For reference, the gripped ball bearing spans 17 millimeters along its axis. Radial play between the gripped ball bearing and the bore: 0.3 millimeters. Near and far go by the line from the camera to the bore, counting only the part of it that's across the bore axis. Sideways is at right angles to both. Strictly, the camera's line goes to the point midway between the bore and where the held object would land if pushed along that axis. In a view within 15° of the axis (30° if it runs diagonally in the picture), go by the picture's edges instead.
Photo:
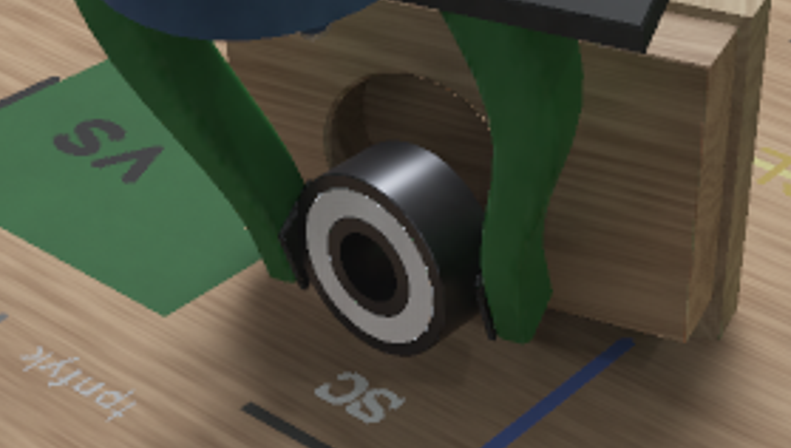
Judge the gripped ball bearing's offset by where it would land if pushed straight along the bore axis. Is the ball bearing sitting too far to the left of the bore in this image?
No
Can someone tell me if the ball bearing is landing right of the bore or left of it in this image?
It's landing right of it.
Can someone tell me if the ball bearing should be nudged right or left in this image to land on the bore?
It should be nudged left.
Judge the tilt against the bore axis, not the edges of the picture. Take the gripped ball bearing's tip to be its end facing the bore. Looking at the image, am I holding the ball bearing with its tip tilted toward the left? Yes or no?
No
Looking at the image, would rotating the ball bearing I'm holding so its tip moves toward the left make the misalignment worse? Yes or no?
No
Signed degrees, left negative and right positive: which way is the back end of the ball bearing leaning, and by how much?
-13°
